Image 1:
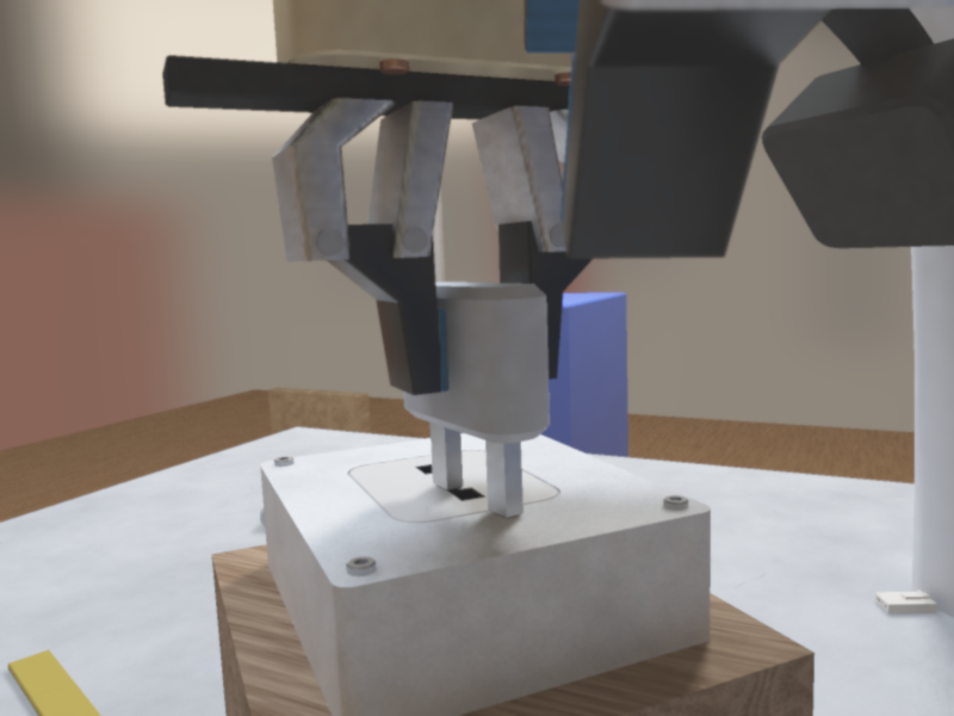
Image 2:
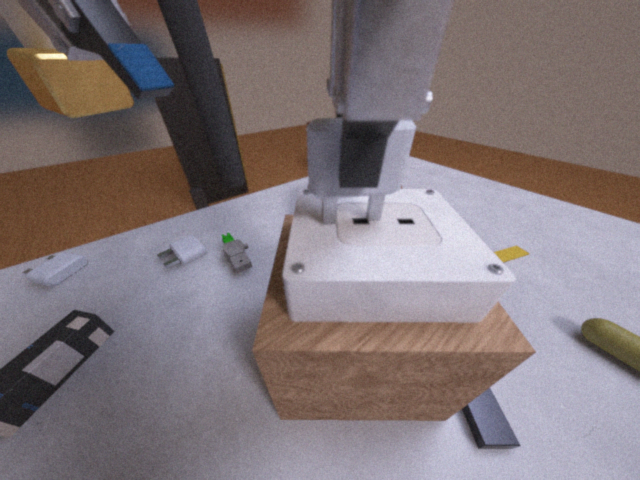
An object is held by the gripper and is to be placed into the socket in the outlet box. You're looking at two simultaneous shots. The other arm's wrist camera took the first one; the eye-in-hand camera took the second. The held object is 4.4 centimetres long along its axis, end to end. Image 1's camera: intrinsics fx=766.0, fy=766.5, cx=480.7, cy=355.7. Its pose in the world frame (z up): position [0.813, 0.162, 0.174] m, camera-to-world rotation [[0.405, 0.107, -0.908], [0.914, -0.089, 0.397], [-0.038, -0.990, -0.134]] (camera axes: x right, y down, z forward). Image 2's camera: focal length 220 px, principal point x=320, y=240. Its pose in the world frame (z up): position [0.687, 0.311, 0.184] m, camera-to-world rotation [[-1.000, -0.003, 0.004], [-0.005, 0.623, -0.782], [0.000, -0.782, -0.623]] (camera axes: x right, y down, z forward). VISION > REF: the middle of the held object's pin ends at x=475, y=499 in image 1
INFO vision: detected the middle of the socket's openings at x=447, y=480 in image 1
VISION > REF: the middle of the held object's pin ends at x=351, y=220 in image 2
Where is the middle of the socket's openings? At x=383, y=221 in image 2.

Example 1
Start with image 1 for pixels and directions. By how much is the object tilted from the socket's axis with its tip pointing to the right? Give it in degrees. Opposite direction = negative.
0
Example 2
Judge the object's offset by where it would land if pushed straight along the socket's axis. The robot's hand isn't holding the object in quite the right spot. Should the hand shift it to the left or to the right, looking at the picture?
It should shift it to the left.
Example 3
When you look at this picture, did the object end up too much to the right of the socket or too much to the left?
right
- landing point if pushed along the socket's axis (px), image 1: x=475, y=500
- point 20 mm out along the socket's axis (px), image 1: x=443, y=392
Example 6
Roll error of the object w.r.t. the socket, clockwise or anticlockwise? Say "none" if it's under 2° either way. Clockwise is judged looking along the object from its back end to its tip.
anticlockwise
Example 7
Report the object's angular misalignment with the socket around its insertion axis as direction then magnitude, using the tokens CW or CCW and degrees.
CCW 9
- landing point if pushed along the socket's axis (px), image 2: x=351, y=221
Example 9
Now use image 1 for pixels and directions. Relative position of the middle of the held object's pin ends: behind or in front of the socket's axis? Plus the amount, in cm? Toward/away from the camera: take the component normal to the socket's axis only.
1.46 cm in front
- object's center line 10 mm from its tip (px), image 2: x=353, y=202
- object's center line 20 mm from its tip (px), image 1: x=471, y=403
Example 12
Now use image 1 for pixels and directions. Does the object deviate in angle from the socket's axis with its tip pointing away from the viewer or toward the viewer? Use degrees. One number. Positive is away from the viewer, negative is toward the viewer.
0
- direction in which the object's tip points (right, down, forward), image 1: [0.04, 0.99, 0.13]
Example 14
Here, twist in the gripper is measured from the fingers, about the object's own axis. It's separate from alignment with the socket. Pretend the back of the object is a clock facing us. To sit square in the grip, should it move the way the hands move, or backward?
It should move the way the hands move, 8°.
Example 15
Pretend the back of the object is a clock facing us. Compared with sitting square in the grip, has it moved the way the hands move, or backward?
It has moved backward, 8°.
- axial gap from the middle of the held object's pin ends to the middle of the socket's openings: 0.02 cm
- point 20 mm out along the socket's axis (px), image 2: x=391, y=182
